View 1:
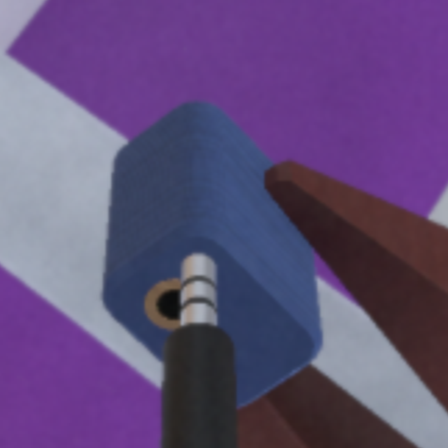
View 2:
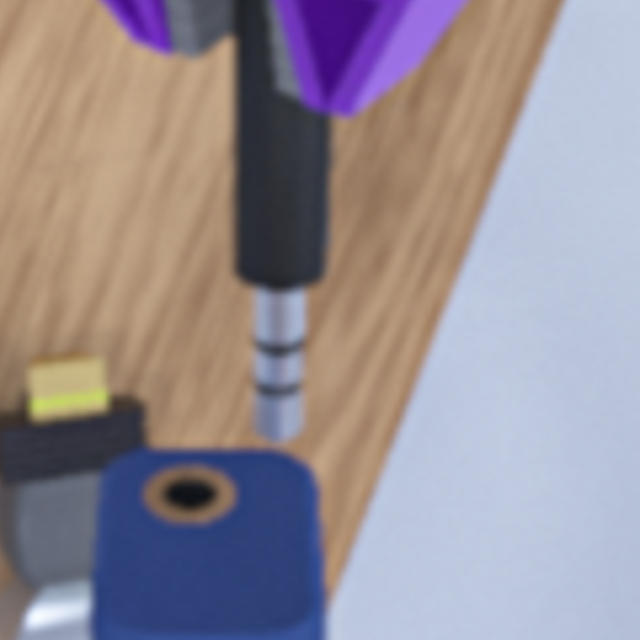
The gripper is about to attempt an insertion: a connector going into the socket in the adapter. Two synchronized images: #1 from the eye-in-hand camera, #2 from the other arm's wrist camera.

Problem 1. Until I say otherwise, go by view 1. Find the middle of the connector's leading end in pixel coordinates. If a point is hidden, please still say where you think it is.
[198, 265]

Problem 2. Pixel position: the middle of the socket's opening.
[175, 304]

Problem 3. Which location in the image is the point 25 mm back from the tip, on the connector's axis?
[199, 428]

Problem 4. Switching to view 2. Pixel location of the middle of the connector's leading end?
[276, 432]

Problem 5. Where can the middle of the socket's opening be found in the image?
[190, 494]

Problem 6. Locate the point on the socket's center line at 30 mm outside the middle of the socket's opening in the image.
[188, 121]

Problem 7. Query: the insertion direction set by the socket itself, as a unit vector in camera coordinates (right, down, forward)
[0.00, 0.88, 0.47]

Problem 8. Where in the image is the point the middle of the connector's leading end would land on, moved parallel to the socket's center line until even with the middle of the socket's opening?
[275, 463]

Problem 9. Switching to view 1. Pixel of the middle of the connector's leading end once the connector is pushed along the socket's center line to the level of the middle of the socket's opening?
[198, 250]

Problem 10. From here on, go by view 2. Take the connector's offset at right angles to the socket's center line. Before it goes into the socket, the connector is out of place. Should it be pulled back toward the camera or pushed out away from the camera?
Pulled back

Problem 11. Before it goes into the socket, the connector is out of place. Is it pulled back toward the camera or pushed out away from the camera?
Pushed out

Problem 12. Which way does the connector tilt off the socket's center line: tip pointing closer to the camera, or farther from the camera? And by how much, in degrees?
0°

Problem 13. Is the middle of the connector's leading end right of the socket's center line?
yes

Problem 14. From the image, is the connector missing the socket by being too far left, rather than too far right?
No

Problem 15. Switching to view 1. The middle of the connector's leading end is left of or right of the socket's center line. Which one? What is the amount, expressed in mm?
right, 2.3 mm

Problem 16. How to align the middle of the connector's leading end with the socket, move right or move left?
left

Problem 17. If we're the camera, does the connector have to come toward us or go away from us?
away from us

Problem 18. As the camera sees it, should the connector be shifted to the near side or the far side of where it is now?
the far side
